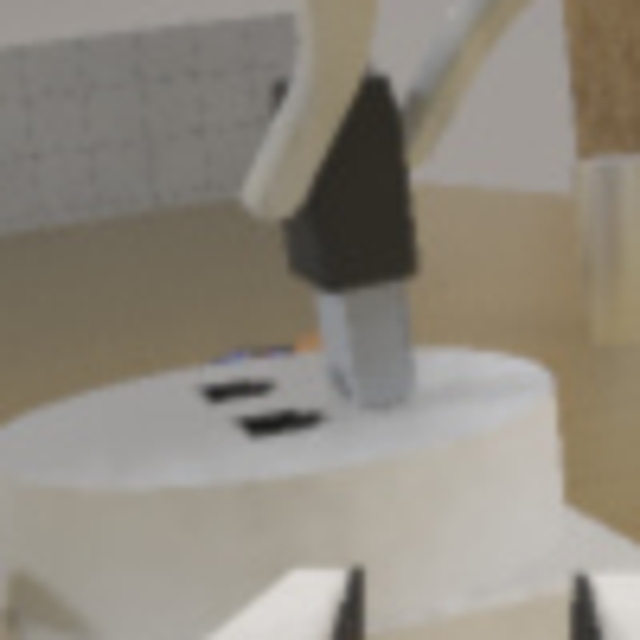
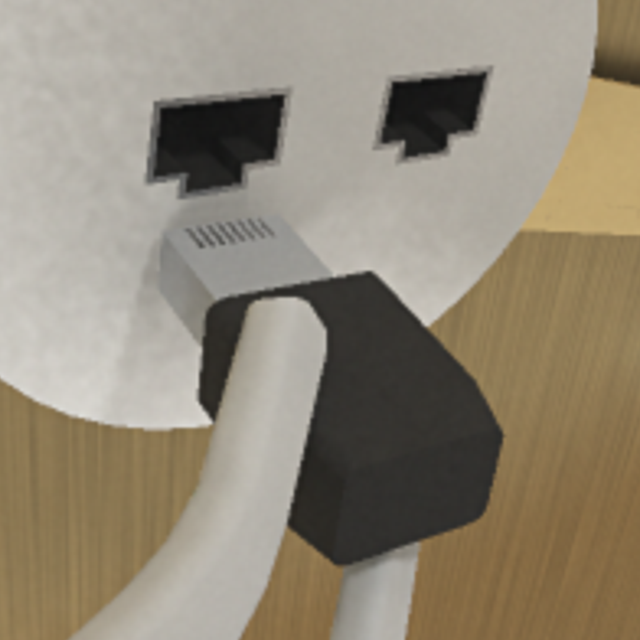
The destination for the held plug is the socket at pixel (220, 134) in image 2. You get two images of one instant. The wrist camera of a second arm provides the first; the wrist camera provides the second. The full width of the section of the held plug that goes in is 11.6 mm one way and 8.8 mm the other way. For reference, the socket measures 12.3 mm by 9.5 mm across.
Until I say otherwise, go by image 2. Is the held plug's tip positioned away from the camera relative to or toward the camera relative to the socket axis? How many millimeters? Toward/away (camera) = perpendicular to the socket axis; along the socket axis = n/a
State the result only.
Away, 10 mm
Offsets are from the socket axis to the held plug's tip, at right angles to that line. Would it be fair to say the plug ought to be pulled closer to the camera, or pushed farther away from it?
pulled
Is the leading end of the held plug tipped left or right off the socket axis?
Right
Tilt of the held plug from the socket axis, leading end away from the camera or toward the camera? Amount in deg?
Away, 5°
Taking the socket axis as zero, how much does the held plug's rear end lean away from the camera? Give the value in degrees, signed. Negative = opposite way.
-5
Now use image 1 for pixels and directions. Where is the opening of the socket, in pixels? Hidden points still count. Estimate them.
(274, 423)
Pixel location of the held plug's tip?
(368, 394)
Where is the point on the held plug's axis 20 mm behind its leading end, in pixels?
(348, 234)
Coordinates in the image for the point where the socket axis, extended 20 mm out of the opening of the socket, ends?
(253, 257)
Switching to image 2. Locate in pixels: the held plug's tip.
(218, 249)
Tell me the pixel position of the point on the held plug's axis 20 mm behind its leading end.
(314, 366)
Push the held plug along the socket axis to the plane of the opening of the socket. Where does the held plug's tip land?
(211, 242)
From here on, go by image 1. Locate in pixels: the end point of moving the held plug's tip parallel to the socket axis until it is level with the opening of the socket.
(370, 405)
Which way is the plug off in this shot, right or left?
It's off to the right.
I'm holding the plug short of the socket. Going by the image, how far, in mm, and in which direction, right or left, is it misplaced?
12 mm, right
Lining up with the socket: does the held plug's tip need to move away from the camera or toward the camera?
Toward
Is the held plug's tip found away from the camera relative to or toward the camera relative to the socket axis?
Away
